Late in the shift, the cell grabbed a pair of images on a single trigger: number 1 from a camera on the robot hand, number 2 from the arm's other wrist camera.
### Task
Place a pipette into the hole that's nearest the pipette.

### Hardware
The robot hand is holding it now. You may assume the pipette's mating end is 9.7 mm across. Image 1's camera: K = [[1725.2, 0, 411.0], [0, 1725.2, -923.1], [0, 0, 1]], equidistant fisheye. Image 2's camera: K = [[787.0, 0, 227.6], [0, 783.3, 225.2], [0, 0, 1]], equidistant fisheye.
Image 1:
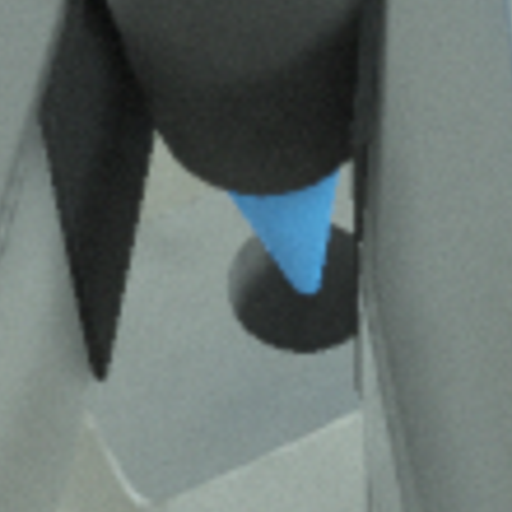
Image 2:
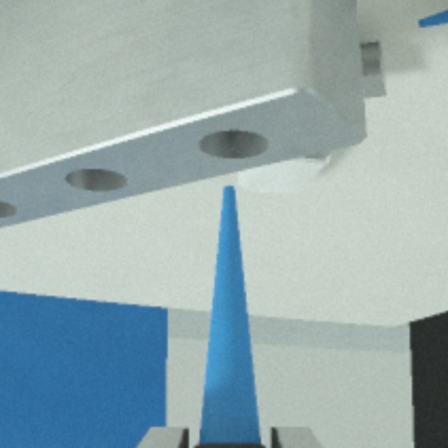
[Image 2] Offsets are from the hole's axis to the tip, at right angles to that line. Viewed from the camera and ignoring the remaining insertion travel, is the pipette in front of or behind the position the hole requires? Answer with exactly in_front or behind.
in_front
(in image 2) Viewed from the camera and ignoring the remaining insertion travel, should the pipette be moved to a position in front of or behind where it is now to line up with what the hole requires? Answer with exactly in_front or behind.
behind
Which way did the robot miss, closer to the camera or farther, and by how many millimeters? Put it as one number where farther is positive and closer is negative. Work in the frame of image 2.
-2.8 mm
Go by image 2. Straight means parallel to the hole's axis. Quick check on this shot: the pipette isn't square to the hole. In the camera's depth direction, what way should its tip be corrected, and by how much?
Toward the camera, 4°
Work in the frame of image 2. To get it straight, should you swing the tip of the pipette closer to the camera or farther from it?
closer
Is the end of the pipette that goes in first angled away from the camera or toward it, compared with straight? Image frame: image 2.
away
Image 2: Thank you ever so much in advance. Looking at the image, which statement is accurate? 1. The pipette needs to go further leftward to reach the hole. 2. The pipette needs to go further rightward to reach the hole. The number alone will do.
2
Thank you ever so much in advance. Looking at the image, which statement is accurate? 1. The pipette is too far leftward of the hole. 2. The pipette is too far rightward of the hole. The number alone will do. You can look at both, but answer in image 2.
1
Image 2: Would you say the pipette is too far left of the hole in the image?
Yes
